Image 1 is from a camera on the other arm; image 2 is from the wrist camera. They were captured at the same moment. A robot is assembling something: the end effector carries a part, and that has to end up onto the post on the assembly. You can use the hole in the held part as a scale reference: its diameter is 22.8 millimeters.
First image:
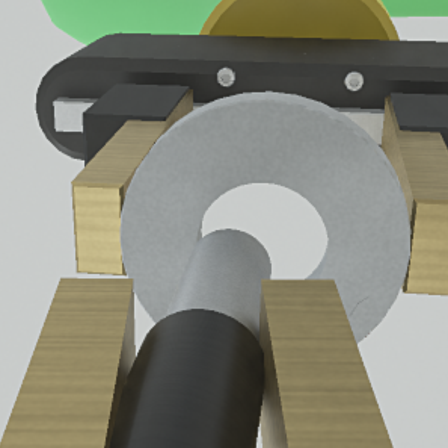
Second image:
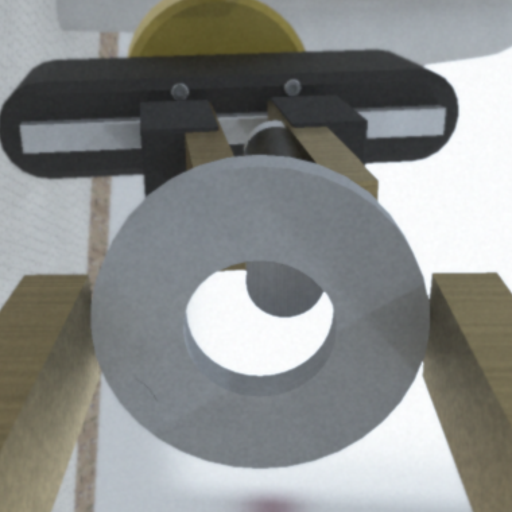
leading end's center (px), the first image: (261, 246)
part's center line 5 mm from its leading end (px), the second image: (259, 326)
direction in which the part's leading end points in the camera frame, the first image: [-0.14, 0.42, -0.90]
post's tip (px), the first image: (229, 268)
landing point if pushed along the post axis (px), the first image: (256, 271)
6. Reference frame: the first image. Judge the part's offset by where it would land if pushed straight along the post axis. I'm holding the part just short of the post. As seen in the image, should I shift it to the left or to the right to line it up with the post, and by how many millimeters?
To the left, 4.4 mm
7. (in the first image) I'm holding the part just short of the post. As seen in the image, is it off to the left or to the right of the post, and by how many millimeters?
To the right, 4.4 mm
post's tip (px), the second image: (285, 282)
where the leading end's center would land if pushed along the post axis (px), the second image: (259, 283)
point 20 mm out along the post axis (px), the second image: (290, 338)
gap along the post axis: 10.9 mm
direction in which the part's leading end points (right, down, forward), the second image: [0.02, -0.41, 0.91]
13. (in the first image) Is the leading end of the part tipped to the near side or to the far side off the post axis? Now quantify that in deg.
0 deg
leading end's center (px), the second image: (259, 312)
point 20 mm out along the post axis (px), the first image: (241, 226)
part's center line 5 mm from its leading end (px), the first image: (263, 236)
